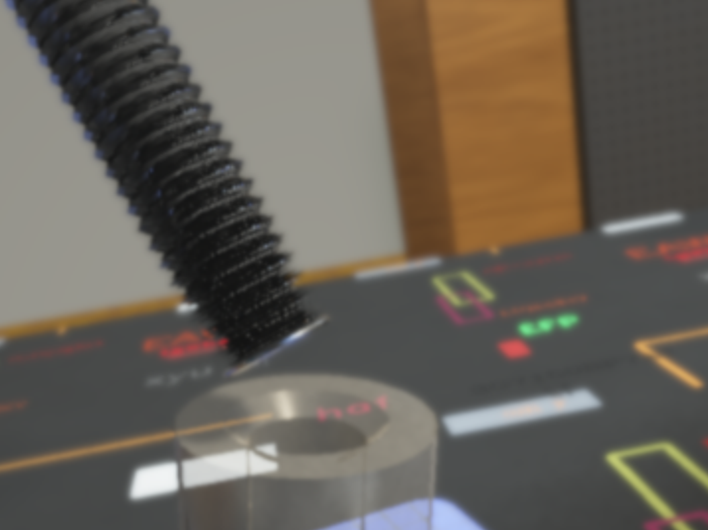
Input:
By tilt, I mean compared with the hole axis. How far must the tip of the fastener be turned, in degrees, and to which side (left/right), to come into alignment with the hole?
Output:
29 degrees, left
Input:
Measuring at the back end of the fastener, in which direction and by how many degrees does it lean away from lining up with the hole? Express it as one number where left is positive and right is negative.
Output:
+29°
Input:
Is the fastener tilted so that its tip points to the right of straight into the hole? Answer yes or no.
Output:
yes
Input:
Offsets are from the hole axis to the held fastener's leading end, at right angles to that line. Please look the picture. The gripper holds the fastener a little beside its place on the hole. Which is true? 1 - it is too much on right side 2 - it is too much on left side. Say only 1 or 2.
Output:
2
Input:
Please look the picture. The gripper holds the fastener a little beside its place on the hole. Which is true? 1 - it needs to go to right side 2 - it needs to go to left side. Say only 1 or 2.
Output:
1
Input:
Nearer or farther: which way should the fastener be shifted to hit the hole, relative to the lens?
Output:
Farther
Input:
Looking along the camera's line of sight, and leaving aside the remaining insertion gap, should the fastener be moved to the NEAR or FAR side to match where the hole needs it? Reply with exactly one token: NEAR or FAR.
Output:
FAR
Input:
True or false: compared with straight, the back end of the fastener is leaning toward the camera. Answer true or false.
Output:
false
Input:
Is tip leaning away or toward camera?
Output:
toward
